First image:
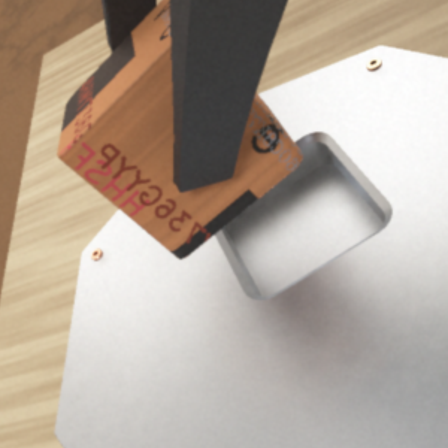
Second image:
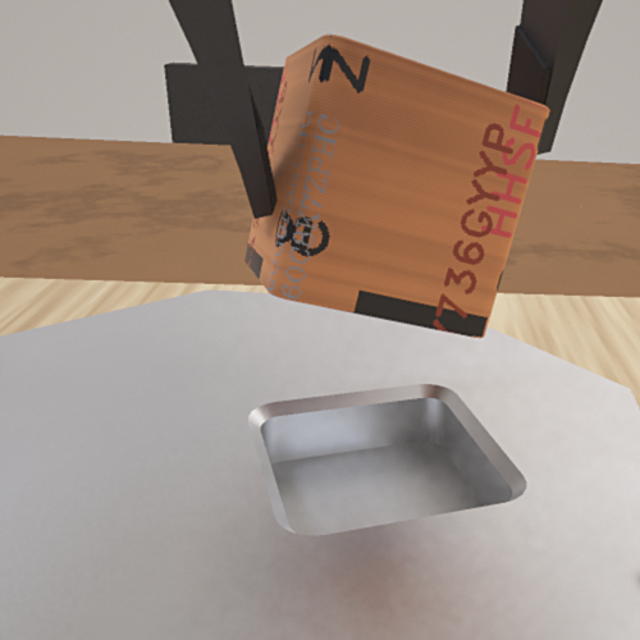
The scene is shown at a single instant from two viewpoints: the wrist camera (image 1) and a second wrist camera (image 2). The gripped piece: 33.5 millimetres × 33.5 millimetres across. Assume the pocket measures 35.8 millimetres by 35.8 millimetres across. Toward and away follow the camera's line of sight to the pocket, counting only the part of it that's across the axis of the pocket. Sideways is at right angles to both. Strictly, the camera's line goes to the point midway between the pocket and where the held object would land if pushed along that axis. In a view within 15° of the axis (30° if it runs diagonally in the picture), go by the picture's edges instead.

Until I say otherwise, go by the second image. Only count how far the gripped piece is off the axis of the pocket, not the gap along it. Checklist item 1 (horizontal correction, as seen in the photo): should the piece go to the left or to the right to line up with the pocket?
Right
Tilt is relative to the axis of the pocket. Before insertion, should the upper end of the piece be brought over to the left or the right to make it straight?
left
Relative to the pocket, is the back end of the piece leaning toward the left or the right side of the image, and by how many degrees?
Toward the right side, 13 degrees
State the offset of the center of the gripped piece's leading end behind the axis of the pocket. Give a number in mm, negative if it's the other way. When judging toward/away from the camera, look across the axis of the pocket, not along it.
+7.3
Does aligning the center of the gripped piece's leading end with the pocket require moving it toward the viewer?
yes
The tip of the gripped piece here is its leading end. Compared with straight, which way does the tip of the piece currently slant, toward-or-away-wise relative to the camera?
Toward the camera
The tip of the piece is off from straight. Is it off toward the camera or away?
toward
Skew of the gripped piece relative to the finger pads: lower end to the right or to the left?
left
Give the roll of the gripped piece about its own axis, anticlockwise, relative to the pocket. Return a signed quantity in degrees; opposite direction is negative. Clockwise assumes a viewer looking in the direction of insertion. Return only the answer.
-2
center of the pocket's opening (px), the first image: (288, 211)
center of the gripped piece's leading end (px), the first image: (224, 178)
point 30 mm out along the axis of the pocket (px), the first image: (241, 135)
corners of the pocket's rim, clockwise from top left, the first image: (207, 206), (317, 132), (390, 217), (256, 299)
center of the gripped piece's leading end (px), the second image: (356, 297)
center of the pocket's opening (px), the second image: (378, 447)
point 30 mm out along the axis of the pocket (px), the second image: (383, 276)
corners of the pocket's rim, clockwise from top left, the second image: (256, 409), (440, 386), (522, 491), (293, 531)
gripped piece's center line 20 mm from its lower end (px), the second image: (387, 172)
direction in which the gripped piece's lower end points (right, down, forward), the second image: [-0.25, 0.94, 0.23]
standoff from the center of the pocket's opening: 23.9 mm
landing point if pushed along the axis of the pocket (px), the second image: (356, 424)
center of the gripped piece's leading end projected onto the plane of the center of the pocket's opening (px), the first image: (264, 233)
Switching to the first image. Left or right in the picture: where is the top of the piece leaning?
Left
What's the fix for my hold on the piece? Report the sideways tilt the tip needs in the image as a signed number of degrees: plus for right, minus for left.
-9°
